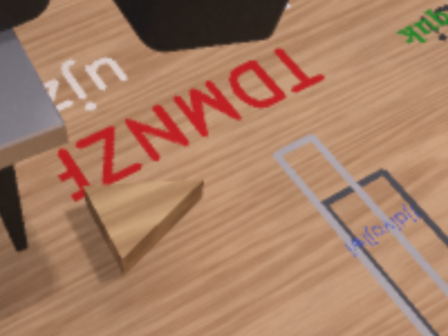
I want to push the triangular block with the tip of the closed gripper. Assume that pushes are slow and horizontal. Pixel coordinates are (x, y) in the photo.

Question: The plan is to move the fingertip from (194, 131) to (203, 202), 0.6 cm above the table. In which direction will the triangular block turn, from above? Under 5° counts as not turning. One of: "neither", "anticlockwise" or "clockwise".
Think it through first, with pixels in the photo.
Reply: In the photo, it goes mostly down.
The center of mass is at (137, 216).
The push's line passes right of the center of mass.
Pushing down, right of the center of mass, turns it clockwise.
Answer: clockwise
